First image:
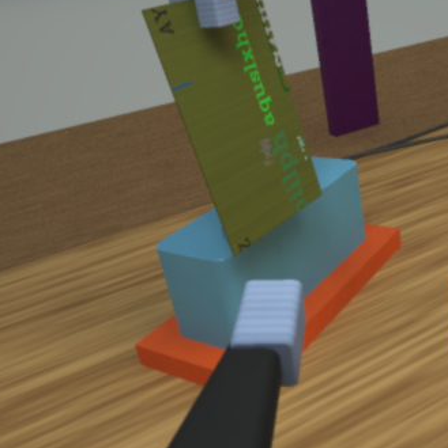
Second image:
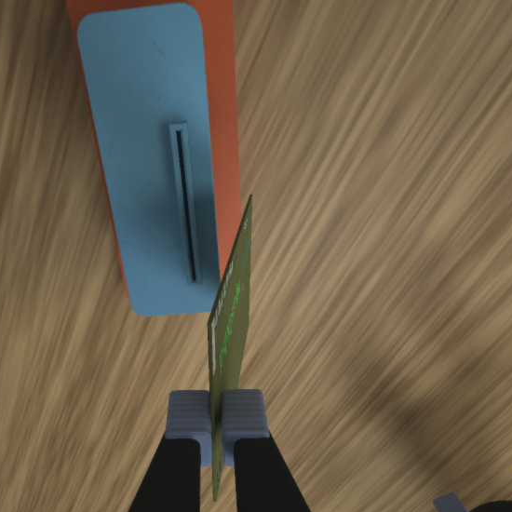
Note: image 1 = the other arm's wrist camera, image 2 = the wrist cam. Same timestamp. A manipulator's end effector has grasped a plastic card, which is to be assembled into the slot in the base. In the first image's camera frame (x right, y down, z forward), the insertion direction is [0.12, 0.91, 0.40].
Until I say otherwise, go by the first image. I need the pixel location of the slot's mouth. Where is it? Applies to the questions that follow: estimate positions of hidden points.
[270, 197]
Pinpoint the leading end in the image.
[281, 223]
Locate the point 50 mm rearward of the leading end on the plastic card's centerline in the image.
[239, 97]
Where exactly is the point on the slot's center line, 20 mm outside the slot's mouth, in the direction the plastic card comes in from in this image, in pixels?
[262, 153]
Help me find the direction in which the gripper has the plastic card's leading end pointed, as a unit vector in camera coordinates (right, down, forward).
[0.27, 0.91, 0.31]
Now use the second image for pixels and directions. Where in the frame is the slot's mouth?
[186, 213]
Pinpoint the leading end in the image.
[249, 265]
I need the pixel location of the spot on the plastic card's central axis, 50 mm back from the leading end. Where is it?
[232, 337]
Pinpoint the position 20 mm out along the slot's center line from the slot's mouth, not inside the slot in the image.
[184, 232]
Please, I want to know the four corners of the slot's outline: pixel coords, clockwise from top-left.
[176, 134], [180, 133], [196, 279], [192, 279]
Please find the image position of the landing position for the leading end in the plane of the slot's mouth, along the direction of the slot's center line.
[249, 264]
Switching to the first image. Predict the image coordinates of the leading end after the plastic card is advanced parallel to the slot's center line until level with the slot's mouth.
[282, 225]
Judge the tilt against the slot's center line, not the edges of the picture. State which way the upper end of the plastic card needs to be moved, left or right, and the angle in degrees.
Right, 8 degrees
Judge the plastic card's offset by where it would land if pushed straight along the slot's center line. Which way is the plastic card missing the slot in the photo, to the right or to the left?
It's missing it to the right.
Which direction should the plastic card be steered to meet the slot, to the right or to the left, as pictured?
It should be steered to the left.
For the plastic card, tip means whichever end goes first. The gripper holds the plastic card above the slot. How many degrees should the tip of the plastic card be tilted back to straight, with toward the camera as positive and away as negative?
-6°
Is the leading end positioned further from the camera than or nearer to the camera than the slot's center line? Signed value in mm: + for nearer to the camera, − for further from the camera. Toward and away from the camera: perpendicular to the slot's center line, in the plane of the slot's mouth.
+30.8
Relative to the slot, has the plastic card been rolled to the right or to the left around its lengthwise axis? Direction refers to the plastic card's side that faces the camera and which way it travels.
Left
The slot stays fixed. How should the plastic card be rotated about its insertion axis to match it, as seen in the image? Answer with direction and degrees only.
counterclockwise 3 degrees
